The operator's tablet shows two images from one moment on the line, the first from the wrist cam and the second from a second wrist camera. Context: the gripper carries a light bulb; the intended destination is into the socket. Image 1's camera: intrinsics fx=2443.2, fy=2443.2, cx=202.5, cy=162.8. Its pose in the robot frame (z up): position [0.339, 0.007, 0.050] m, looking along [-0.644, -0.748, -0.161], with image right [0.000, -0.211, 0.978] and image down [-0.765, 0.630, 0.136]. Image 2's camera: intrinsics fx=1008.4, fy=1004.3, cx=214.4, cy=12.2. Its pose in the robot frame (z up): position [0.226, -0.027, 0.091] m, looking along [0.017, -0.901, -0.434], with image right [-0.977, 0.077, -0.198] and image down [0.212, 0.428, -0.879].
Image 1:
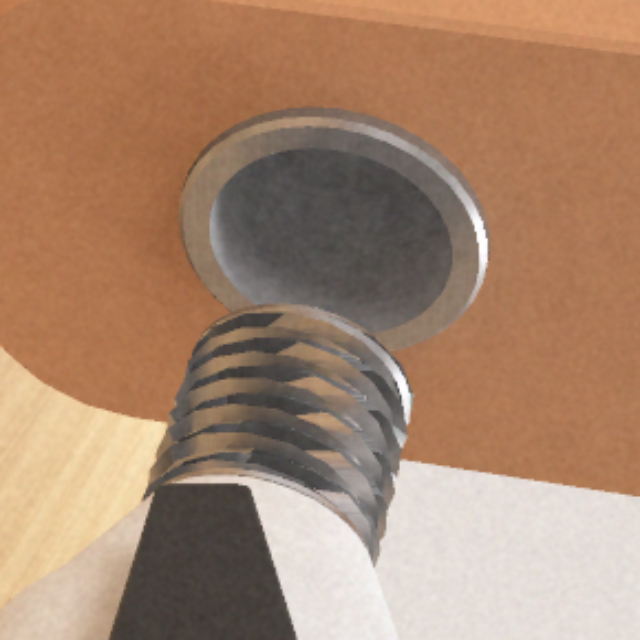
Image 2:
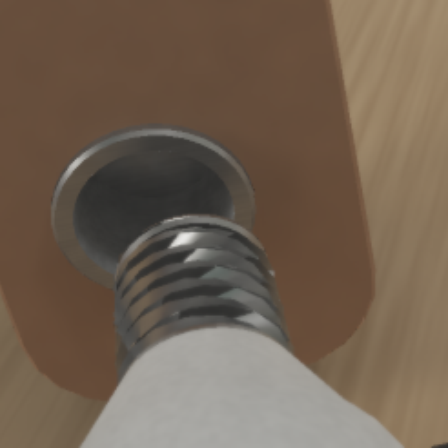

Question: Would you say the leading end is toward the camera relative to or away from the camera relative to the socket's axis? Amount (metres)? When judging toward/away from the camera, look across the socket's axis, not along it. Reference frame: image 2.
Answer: 0.000 m
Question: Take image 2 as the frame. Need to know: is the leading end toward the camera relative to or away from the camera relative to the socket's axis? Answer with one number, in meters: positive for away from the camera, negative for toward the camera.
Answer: 0.000
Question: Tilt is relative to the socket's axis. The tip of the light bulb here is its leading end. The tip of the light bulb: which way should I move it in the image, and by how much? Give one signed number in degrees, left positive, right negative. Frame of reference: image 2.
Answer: -2°
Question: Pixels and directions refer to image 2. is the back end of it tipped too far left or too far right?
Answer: right
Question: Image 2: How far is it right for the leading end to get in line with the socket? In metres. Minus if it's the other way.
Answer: -0.003
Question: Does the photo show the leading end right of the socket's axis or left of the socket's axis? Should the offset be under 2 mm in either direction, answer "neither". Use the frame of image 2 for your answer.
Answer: right
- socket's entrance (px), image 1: (329, 244)
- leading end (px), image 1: (301, 379)
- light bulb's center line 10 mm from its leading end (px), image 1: (266, 505)
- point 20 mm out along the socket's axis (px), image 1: (268, 479)
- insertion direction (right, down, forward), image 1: [0.21, -0.63, 0.75]
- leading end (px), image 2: (192, 273)
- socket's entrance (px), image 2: (154, 218)
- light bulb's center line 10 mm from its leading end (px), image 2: (204, 359)
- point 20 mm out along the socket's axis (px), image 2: (160, 377)
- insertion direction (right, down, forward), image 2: [-0.08, -0.43, 0.90]
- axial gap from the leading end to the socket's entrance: 0.009 m
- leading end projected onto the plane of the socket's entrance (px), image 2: (186, 212)
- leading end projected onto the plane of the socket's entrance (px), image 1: (327, 281)
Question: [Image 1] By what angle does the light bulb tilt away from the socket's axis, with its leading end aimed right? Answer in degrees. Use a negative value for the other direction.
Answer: 1
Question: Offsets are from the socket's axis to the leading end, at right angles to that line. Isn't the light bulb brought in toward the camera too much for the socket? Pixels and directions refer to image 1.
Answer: No
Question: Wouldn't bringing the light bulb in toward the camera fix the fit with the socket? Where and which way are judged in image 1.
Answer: Yes
